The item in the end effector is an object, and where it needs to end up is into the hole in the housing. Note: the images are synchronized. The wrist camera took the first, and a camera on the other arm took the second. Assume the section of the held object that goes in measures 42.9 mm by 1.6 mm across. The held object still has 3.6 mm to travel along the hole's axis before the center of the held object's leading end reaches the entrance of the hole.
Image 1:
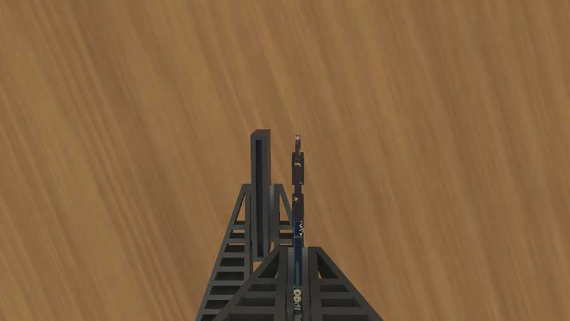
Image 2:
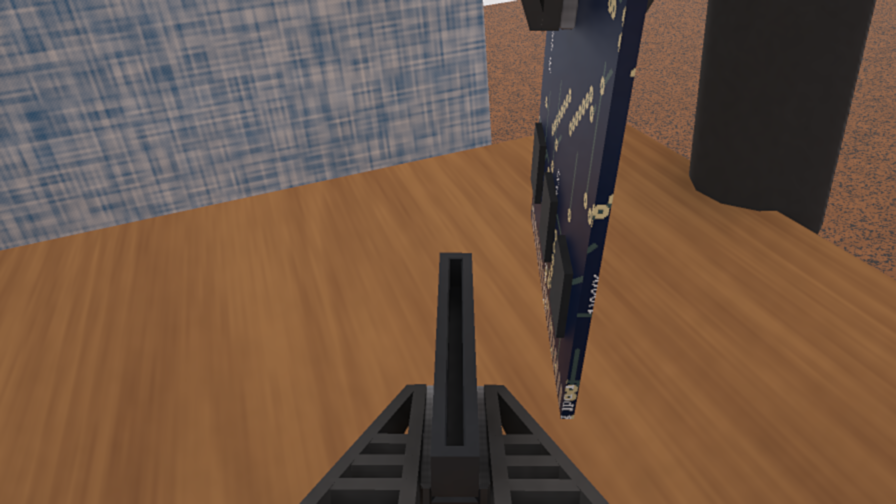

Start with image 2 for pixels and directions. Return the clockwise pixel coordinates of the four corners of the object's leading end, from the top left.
[530, 217], [539, 217], [573, 418], [560, 418]
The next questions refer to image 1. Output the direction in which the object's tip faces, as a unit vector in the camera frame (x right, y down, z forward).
[0.03, -0.30, 0.95]
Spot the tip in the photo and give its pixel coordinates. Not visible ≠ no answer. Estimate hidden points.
[297, 193]
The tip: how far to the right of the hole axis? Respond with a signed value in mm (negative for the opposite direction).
13.9
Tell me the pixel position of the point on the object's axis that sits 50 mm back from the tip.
[298, 274]
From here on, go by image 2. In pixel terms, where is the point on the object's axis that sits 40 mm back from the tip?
[579, 40]
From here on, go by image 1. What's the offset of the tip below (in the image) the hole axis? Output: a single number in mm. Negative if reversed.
-3.3
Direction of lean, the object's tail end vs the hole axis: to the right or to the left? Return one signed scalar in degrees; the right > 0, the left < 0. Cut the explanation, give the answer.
0
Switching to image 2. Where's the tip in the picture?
[548, 301]
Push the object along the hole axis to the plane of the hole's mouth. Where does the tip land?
[546, 320]
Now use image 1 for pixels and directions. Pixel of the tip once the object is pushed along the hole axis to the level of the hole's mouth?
[297, 191]
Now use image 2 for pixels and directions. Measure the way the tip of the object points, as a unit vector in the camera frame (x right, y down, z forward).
[0.01, 0.78, 0.62]
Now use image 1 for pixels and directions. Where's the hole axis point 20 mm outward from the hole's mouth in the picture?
[254, 215]
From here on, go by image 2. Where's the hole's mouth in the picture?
[455, 333]
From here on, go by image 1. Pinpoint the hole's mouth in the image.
[259, 199]
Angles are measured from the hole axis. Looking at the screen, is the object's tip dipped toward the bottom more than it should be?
No
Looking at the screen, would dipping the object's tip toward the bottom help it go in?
Yes
